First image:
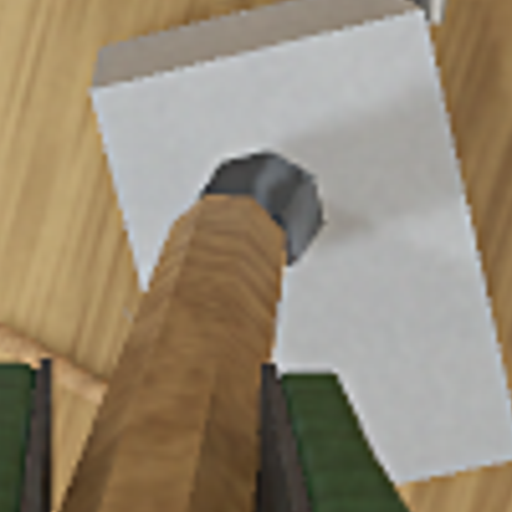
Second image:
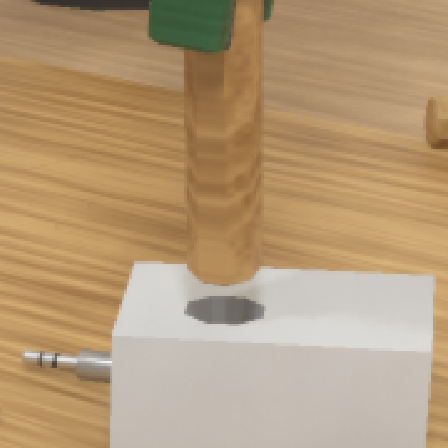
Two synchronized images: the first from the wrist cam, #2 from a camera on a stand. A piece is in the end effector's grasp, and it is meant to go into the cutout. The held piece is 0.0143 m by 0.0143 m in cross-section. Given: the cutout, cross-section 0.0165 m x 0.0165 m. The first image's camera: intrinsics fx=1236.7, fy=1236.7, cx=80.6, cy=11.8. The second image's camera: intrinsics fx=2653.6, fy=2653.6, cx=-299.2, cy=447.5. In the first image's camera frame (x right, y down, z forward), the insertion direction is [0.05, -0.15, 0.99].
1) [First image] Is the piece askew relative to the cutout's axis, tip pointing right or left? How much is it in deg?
8° right
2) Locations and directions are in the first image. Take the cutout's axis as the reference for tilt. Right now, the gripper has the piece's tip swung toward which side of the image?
Right
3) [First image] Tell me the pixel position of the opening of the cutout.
[259, 212]
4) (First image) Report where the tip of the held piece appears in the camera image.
[227, 247]
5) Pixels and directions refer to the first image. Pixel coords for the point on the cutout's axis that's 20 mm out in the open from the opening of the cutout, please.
[274, 264]
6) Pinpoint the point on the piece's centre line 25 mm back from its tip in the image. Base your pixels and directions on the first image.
[208, 326]
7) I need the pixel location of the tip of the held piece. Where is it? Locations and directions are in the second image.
[224, 271]
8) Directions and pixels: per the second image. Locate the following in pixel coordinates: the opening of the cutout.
[224, 309]
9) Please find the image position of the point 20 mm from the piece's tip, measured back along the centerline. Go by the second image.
[223, 185]
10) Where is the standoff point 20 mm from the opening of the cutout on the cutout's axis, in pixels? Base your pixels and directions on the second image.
[228, 221]
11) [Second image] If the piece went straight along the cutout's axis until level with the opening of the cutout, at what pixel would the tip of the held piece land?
[222, 318]
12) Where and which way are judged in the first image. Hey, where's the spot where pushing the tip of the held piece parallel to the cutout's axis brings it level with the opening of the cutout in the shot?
[222, 221]
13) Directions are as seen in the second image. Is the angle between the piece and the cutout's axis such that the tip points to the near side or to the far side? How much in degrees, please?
8° to the far side
